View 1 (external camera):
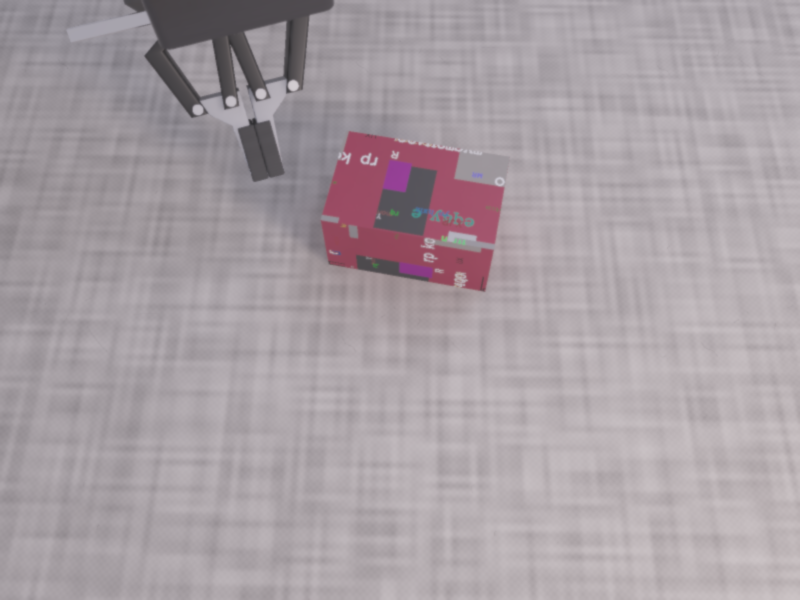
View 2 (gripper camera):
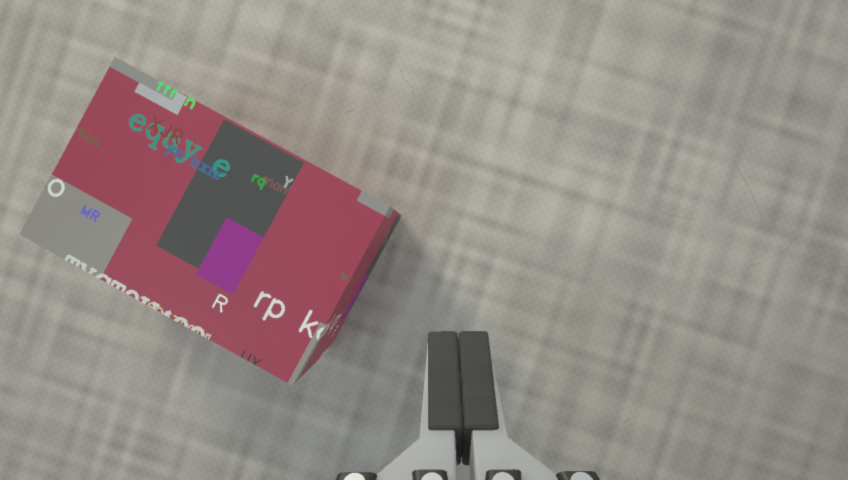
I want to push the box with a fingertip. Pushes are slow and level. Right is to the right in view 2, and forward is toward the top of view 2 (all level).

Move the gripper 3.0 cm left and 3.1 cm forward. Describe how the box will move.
It slides, and turns counterclockwise by about 10° (seen from above).

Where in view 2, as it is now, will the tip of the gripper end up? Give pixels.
[345, 237]

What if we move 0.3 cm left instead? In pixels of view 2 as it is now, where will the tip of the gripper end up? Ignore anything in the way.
[446, 352]

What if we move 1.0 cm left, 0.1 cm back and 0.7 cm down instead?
[419, 351]

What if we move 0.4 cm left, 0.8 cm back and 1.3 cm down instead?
[440, 368]

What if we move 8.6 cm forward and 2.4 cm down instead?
[453, 65]

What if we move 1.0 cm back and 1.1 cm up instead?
[459, 402]

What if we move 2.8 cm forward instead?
[457, 246]
